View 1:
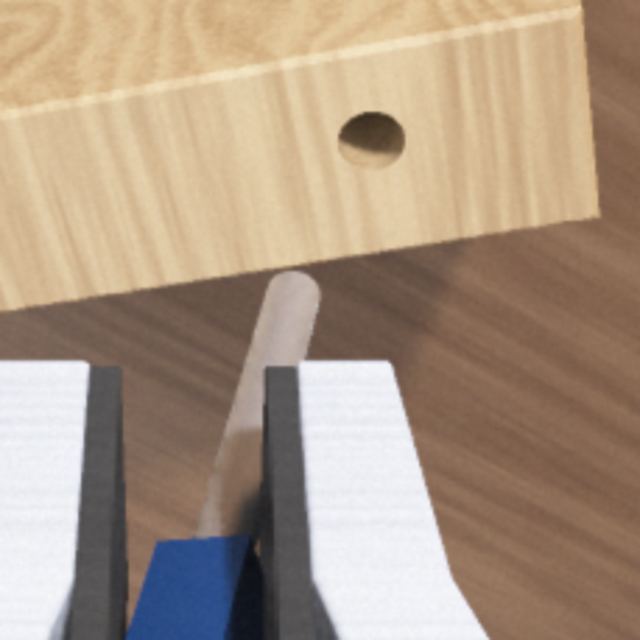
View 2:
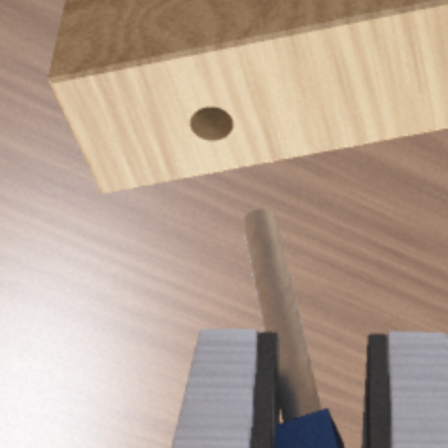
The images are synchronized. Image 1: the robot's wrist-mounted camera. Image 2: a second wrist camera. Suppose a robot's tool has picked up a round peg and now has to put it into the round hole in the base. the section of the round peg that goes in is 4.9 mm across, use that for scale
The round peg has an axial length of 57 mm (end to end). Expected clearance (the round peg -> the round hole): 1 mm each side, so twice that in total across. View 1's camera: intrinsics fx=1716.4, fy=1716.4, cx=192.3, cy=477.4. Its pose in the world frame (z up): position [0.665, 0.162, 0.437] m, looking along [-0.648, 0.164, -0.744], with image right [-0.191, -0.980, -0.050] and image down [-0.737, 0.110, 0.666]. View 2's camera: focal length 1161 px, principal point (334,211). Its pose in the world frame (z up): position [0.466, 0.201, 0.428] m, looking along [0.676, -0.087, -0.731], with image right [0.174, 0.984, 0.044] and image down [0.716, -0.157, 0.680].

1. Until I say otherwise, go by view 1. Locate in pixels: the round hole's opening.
(371,141)
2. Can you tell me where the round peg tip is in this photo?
(294,289)
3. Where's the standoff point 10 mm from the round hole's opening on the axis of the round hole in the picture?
(374,195)
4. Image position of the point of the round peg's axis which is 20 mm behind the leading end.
(256,428)
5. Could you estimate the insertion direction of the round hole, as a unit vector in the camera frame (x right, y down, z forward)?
[0.05, -0.67, 0.74]
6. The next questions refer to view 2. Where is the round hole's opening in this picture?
(211,124)
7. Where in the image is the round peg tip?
(258,219)
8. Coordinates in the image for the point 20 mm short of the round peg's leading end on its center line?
(282,325)
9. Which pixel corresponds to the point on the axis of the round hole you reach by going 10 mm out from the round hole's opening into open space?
(209,165)
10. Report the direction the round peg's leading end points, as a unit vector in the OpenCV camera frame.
[-0.20, -0.67, 0.71]
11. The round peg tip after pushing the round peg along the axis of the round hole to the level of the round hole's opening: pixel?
(259,115)
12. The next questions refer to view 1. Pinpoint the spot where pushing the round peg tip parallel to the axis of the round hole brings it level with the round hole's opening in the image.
(296,153)
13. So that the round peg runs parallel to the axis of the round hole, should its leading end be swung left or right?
left
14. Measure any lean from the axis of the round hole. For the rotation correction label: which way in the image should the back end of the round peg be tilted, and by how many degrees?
Right, 9°
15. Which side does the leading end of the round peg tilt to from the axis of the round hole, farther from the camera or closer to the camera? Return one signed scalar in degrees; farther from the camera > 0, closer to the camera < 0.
1
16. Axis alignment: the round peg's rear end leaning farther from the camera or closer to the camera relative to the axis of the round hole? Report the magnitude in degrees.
1 degree closer
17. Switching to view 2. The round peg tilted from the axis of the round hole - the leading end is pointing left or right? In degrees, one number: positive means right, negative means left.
-9
